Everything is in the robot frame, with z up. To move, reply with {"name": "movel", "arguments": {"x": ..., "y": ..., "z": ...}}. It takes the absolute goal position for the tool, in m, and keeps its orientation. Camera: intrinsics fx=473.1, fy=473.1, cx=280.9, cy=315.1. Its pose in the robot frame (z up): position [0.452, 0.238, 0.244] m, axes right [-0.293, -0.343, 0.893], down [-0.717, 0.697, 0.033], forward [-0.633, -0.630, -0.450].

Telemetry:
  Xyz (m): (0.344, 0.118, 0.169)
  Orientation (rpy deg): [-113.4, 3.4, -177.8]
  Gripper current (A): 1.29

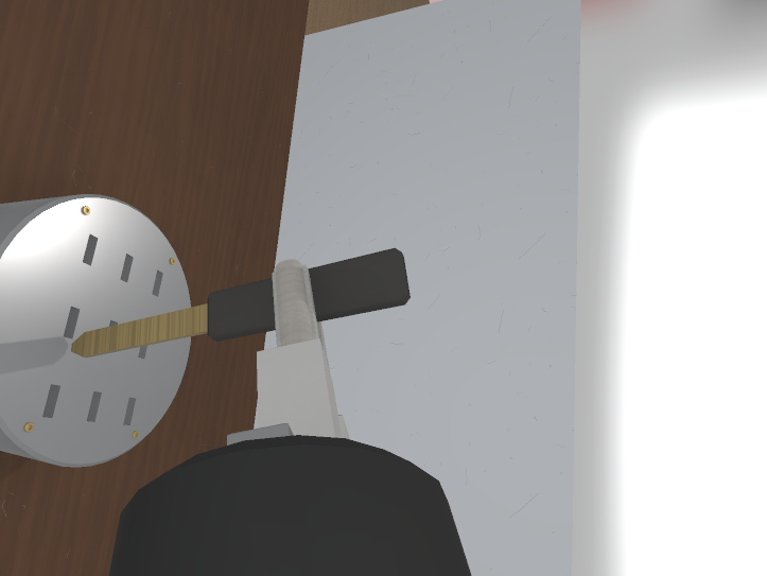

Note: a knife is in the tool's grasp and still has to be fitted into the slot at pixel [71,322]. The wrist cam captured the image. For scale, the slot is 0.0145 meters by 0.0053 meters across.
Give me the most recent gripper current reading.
1.29 A
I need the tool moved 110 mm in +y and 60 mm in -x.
{"name": "movel", "arguments": {"x": 0.284, "y": 0.228, "z": 0.169}}
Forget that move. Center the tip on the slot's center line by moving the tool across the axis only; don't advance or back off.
{"name": "movel", "arguments": {"x": 0.351, "y": 0.109, "z": 0.169}}
